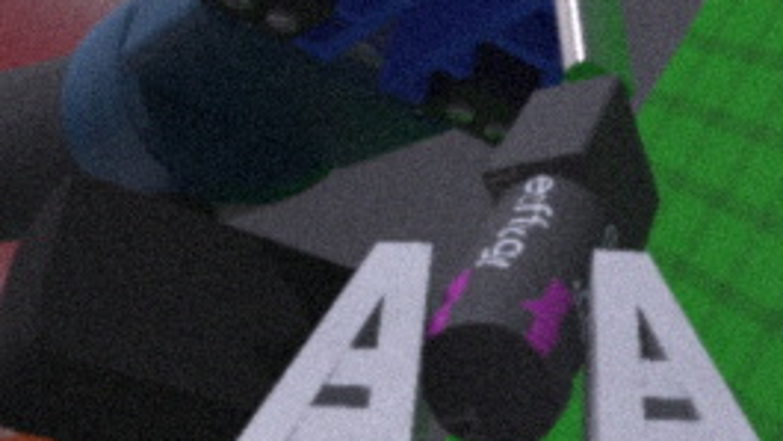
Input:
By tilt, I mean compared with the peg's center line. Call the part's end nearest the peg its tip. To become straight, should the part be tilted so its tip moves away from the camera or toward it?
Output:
It should be tilted so its tip moves toward the camera.
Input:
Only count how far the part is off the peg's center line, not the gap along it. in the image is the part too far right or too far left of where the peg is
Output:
too far left
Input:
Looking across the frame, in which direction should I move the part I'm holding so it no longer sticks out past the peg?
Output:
To the right.
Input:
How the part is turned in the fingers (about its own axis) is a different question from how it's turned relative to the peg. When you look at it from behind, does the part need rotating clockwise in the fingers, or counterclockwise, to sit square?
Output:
clockwise
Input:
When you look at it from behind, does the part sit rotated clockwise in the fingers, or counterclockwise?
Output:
counterclockwise
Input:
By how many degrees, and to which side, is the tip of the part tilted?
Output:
14° to the right
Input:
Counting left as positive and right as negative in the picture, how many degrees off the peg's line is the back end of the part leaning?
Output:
14°
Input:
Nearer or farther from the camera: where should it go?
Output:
farther
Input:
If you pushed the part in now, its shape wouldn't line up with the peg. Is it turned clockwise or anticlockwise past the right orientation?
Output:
It's turned clockwise past it.
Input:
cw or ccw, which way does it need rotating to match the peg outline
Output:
ccw
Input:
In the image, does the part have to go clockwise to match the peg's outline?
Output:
No.
